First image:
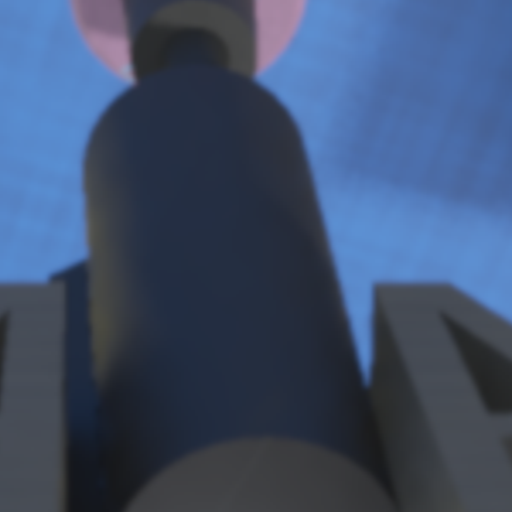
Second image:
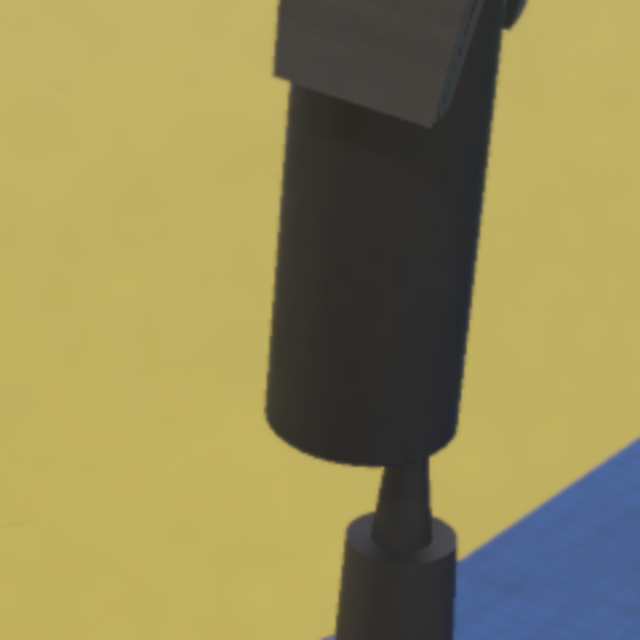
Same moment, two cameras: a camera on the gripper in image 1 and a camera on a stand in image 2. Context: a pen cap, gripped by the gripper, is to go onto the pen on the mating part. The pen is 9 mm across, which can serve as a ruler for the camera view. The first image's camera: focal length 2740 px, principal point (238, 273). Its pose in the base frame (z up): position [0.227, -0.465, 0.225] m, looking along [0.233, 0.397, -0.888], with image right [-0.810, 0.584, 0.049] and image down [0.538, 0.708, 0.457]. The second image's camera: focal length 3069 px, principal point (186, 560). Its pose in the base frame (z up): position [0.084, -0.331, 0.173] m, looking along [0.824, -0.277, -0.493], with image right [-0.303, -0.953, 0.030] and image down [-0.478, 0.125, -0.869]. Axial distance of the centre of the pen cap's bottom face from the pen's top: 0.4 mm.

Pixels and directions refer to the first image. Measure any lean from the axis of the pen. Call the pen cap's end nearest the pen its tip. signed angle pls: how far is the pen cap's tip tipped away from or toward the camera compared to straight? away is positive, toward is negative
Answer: +2°
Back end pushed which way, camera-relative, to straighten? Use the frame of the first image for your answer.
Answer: Away from the camera.
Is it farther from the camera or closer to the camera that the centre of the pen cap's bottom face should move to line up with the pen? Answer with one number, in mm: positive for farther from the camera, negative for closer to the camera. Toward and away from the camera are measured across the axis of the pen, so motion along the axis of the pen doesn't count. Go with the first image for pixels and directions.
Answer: -3.6
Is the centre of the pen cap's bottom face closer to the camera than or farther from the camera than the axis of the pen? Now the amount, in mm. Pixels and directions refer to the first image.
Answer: Farther, 3.6 mm
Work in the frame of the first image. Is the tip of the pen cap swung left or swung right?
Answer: It's swung left.
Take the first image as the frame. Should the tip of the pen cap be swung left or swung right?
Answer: It should be swung right.
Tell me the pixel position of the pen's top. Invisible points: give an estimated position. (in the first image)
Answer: (199, 111)
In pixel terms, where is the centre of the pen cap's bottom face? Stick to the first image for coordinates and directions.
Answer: (194, 169)
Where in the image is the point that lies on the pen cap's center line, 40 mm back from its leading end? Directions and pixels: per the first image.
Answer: (247, 498)
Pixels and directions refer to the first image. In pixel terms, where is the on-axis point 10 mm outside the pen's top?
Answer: (205, 182)
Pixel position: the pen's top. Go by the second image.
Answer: (408, 436)
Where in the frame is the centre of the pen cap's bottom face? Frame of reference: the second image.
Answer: (360, 421)
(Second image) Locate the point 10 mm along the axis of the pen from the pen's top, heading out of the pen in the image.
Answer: (418, 308)
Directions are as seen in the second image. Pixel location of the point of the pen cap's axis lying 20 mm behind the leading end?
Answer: (385, 163)
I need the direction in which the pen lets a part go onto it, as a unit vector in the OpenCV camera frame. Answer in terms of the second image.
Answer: [-0.03, 0.87, 0.49]
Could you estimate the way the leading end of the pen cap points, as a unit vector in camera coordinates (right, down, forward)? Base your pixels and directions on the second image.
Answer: [-0.05, 0.85, 0.53]
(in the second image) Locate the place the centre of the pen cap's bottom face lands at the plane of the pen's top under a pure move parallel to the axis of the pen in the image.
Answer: (360, 426)
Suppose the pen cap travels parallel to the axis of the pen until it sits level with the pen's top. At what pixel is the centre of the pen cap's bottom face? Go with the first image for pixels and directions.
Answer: (194, 166)
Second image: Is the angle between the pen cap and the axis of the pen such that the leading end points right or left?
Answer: Left
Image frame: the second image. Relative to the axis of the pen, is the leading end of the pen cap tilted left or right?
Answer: Left
